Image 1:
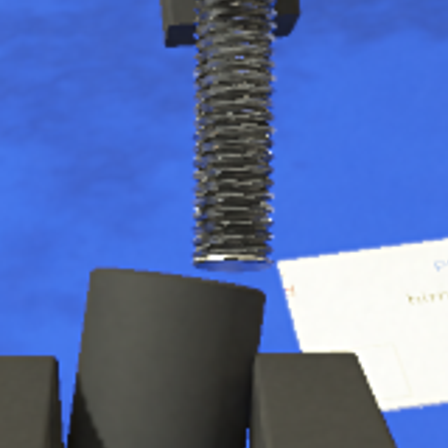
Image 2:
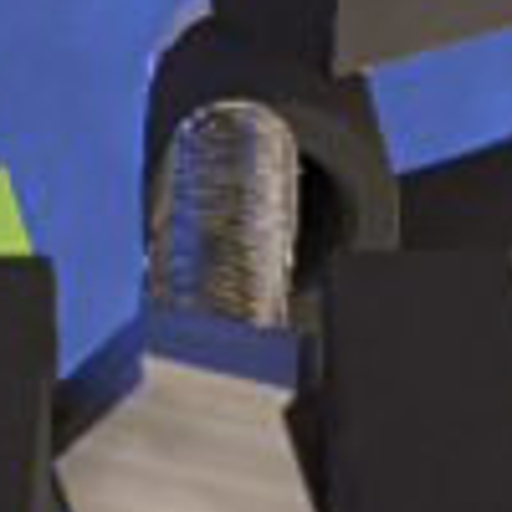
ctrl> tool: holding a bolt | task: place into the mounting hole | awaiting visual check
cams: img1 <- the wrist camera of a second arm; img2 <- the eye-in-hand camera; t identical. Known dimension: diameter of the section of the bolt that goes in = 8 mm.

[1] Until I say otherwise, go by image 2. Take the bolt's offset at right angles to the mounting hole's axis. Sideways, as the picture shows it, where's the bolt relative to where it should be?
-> Too far left

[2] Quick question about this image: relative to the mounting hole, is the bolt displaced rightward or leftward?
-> It's displaced leftward.

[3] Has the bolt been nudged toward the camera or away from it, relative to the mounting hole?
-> Toward it

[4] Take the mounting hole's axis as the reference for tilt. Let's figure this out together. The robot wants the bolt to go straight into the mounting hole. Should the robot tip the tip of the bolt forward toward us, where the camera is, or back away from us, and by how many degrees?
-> Back away from us, 6 degrees.

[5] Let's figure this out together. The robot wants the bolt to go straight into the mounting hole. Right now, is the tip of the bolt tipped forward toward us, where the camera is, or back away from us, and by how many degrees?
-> Forward toward us, 6 degrees.

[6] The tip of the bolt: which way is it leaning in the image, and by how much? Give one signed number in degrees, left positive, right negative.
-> -5°

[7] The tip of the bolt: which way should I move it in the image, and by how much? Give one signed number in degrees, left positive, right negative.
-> 5°
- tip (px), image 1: [232, 266]
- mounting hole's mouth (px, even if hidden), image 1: [178, 280]
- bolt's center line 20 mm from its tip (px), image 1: [234, 61]
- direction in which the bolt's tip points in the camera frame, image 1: [-0.02, 0.99, -0.10]
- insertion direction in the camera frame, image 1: [-0.14, 0.99, -0.02]
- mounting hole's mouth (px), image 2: [270, 220]
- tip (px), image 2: [234, 156]
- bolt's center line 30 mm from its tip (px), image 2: [197, 415]
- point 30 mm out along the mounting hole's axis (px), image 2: [293, 426]
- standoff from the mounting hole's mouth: 2.1 mm
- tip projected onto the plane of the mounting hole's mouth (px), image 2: [234, 145]
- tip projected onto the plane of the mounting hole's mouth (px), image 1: [229, 288]

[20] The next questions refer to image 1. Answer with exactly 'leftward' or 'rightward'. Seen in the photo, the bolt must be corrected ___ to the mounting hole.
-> leftward
